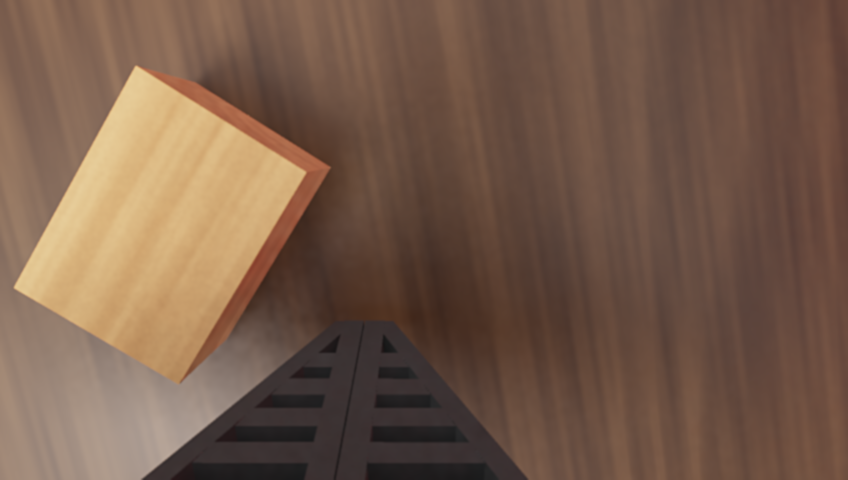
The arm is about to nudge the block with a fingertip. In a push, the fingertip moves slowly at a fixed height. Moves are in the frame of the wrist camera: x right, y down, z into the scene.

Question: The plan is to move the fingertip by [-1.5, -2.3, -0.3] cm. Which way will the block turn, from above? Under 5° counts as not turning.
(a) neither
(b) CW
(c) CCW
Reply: c
